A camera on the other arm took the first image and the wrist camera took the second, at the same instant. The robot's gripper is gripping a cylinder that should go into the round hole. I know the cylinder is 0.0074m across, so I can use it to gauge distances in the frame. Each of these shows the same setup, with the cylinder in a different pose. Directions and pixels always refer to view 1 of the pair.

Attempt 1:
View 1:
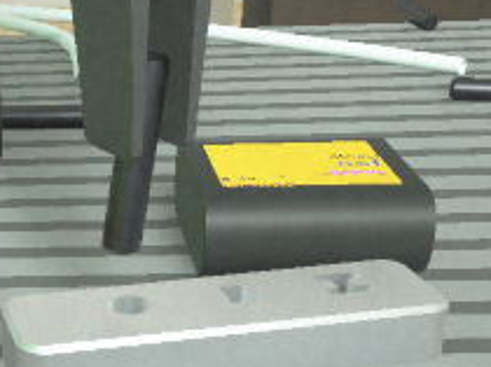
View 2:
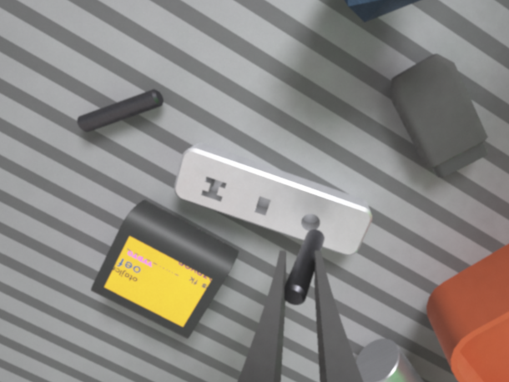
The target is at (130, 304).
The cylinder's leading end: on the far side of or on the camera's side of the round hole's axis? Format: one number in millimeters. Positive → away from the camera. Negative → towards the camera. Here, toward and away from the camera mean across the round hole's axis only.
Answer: -0.8
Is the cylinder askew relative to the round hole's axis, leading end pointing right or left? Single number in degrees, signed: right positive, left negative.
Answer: -7
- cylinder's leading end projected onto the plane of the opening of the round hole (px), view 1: (118, 306)

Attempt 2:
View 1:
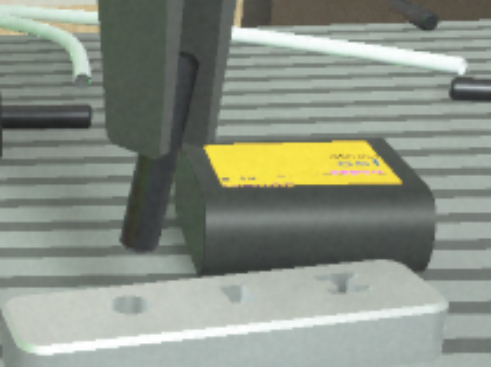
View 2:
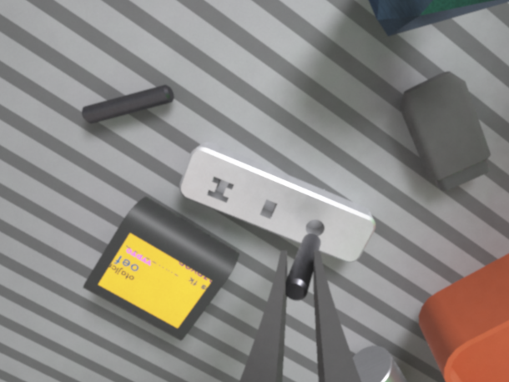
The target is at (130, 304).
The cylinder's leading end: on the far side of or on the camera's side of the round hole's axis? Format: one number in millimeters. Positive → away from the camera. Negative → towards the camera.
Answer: 1.4
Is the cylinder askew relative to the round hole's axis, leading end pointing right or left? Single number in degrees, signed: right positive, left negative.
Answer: -10
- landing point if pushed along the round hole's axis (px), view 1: (135, 301)

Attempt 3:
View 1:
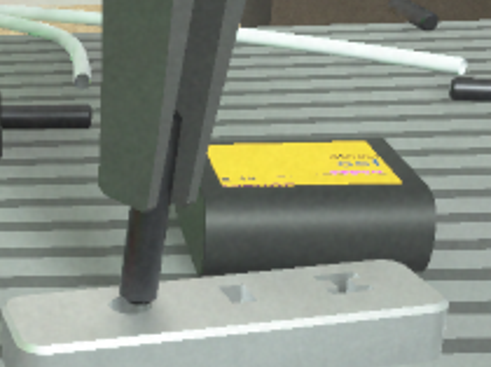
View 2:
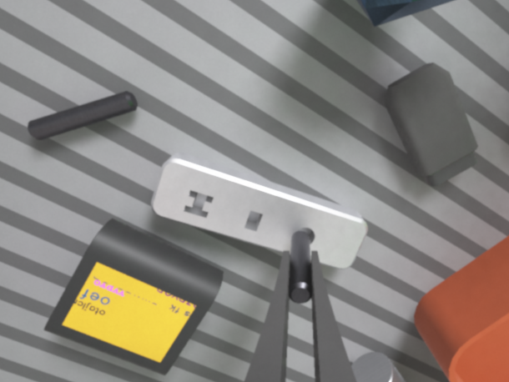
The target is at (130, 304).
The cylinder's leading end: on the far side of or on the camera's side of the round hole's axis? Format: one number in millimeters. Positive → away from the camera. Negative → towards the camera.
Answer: 1.4
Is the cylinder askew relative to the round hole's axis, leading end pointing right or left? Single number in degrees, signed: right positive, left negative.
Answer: -5
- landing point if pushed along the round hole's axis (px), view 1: (137, 302)

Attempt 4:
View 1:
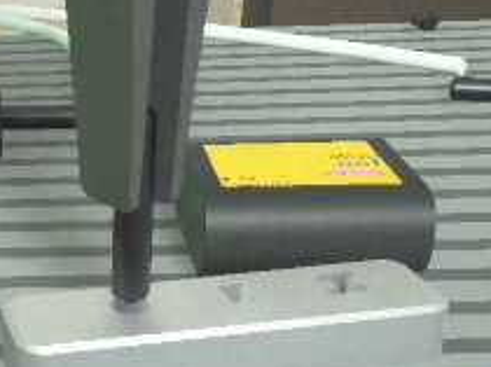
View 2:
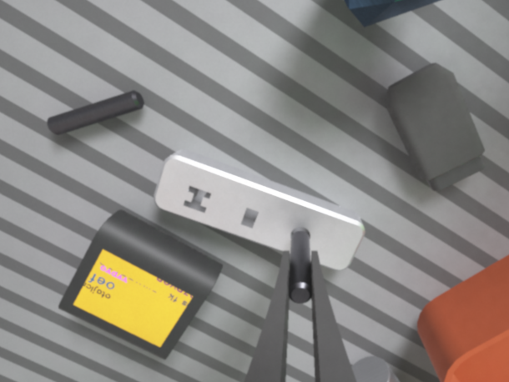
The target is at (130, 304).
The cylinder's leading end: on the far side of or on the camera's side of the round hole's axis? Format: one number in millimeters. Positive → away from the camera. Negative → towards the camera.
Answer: 0.0
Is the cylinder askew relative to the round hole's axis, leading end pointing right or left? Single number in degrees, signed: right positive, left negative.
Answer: 0
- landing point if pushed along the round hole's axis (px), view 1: (130, 304)

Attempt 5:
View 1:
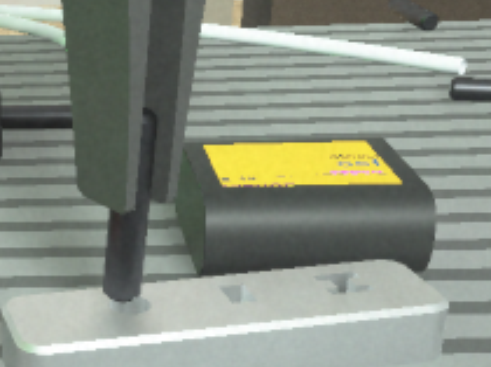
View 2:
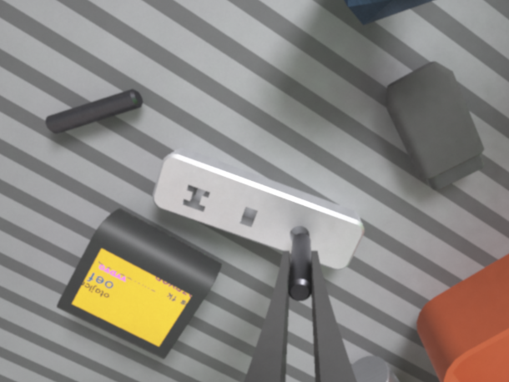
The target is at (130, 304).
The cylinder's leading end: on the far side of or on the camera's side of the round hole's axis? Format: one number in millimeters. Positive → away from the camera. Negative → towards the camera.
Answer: 0.8
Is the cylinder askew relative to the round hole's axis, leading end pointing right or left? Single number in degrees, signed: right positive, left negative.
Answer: -3
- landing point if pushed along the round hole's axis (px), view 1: (121, 302)

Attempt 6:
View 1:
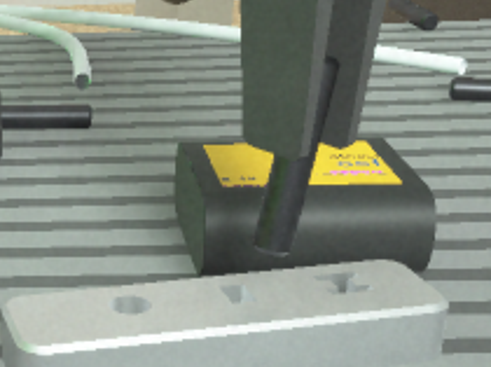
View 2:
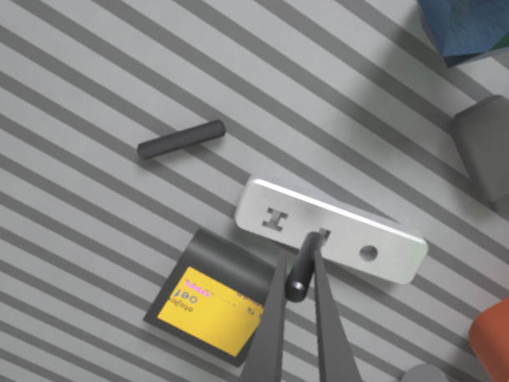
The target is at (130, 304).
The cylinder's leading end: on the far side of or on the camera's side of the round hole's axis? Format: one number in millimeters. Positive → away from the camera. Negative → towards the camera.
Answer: 7.4
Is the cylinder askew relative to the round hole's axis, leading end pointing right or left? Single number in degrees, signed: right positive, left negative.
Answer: -9
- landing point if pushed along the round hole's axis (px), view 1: (266, 296)
